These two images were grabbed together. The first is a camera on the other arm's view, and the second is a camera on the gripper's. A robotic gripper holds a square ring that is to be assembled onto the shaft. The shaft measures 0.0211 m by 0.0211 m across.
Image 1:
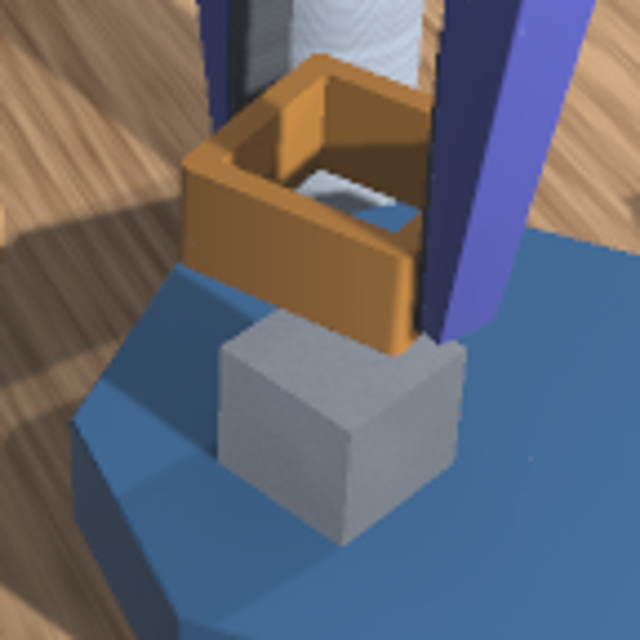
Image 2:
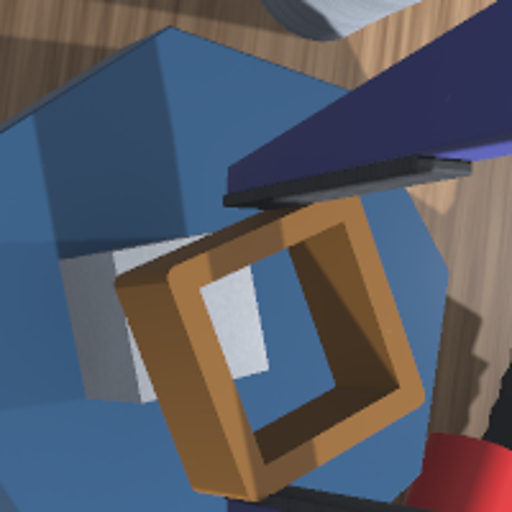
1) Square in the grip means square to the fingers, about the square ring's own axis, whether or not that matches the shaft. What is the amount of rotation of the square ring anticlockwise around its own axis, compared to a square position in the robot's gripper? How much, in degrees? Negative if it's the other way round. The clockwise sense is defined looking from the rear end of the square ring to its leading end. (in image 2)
23

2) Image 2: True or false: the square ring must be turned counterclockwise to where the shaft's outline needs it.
False

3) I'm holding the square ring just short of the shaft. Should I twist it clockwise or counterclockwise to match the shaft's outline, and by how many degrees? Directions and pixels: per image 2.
Clockwise, 11 degrees.

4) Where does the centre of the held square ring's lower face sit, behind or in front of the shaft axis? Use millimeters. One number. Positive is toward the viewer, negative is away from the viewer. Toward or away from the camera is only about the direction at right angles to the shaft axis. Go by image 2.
3.5

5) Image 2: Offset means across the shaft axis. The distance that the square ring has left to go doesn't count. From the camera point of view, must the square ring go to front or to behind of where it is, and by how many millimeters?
To behind, 3.5 mm

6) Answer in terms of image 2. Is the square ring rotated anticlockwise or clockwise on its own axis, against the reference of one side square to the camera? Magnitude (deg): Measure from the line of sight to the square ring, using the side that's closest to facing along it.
Anticlockwise, 22 degrees

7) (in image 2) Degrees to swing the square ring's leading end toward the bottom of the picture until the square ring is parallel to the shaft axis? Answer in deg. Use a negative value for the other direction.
-1
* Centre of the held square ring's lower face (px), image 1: [351, 247]
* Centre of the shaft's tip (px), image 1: [344, 347]
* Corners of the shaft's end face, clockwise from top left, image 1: [220, 346], [338, 269], [467, 348], [350, 432]
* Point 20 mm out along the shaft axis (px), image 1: [353, 215]
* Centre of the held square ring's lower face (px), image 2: [244, 342]
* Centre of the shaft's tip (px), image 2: [193, 313]
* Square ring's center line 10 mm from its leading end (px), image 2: [289, 341]
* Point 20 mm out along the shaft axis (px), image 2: [268, 309]
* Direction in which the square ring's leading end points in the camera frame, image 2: [-0.55, 0.01, 0.84]
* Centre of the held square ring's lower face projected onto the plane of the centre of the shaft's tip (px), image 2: [172, 343]
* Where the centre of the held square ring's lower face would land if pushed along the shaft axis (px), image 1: [342, 377]
